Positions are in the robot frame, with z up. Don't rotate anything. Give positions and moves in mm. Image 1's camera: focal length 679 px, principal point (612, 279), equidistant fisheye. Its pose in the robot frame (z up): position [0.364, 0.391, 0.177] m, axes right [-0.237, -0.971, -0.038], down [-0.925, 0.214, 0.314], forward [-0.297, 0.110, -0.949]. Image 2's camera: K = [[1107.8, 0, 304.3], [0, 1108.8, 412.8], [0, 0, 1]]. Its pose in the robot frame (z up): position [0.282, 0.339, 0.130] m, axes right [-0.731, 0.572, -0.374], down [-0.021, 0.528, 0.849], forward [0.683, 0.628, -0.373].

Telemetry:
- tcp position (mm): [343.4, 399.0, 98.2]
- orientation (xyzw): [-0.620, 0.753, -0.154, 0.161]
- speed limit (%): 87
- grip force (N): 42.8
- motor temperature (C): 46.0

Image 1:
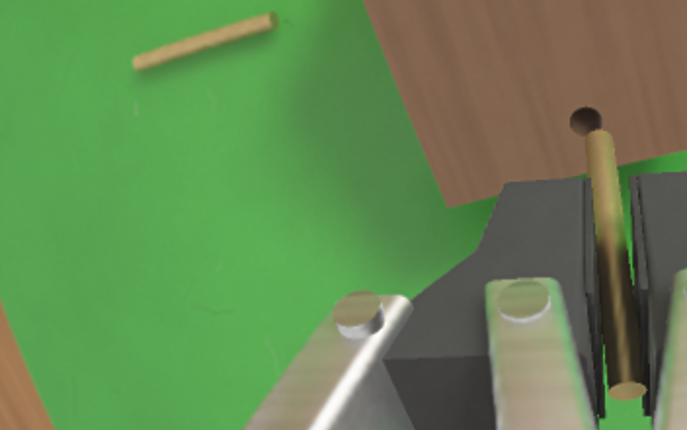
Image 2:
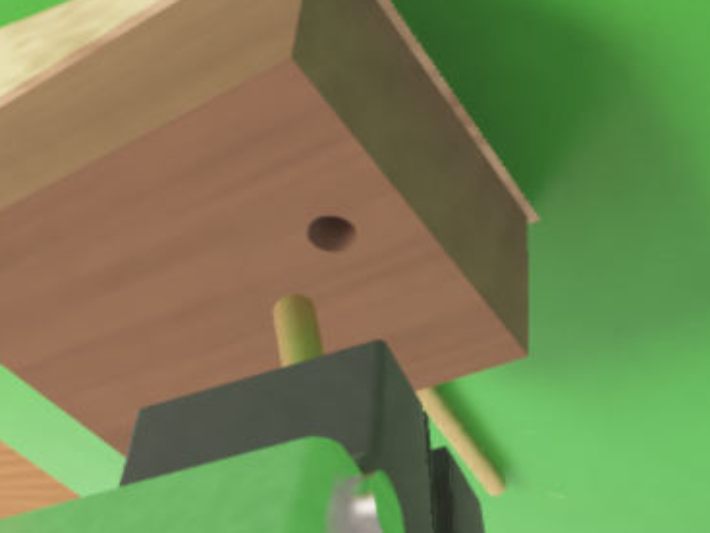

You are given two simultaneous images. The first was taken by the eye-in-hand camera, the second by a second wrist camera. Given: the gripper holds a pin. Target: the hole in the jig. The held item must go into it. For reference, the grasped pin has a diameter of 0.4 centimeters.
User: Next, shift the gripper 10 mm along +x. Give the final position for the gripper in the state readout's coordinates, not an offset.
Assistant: [353.4, 399.0, 98.2]
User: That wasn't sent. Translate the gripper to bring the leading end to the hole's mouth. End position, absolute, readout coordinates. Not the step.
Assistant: [345.6, 401.2, 87.0]
